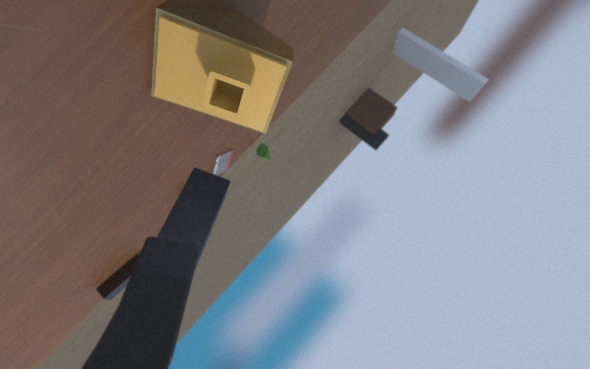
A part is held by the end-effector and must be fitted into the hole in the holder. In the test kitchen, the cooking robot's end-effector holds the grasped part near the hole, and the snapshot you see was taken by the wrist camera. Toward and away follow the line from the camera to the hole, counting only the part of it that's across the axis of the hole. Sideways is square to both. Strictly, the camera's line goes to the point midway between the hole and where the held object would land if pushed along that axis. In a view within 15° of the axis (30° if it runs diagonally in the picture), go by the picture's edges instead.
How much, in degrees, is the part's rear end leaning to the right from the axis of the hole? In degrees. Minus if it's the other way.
-5.3

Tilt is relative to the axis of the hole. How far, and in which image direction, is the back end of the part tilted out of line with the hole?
5.3° to the left

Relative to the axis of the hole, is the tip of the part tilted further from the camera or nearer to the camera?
Nearer

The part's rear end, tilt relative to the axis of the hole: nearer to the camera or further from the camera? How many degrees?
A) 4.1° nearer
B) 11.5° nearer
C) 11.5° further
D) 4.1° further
C

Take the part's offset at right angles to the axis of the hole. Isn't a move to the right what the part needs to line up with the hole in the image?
No

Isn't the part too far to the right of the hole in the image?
Yes

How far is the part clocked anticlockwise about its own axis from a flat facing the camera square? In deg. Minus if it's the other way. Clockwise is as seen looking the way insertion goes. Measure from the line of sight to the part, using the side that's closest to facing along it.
6.7

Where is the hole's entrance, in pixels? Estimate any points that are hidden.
(226, 96)

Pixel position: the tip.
(211, 182)

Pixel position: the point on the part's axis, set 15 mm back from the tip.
(196, 213)

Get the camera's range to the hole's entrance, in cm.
18.1 cm

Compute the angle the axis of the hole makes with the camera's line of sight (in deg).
29.7

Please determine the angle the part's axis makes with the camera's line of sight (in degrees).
56.9

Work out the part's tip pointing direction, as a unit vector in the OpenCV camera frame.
[0.20, -0.77, 0.61]

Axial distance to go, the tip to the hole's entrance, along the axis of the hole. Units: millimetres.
69.6 mm

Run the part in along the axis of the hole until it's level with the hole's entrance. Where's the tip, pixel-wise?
(237, 100)

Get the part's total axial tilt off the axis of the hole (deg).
12.6
